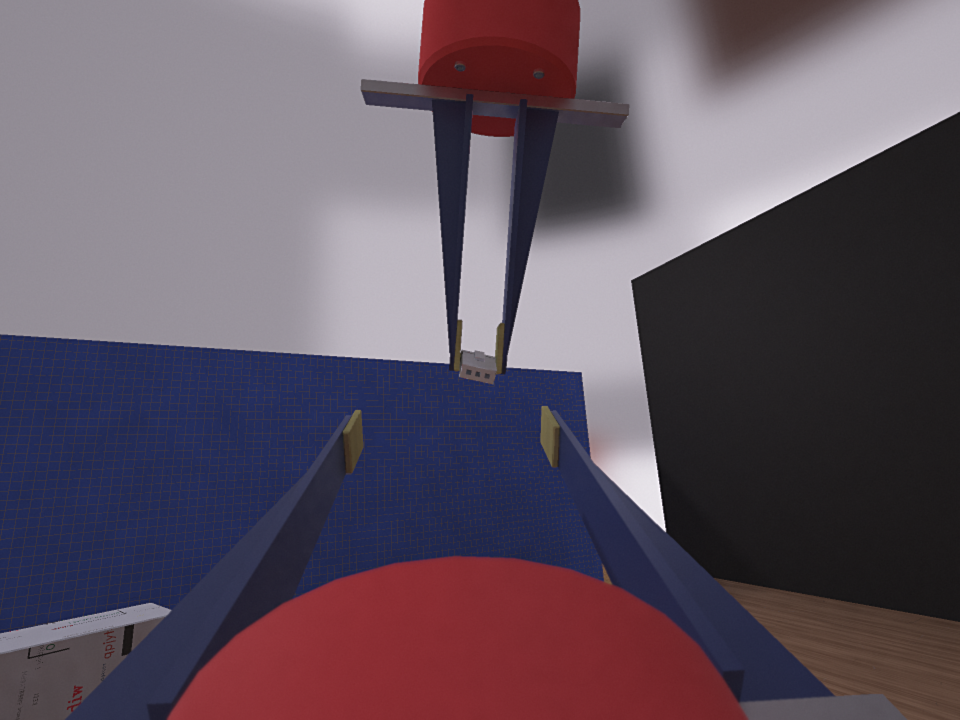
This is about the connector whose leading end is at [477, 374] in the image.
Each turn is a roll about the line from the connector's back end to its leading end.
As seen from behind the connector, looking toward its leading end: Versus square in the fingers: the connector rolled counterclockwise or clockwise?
Counterclockwise
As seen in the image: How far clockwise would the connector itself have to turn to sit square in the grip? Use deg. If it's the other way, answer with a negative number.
-9
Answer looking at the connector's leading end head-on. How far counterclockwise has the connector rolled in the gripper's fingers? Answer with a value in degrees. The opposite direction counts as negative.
-9
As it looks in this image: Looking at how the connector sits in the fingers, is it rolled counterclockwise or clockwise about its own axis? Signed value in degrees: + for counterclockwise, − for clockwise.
-9
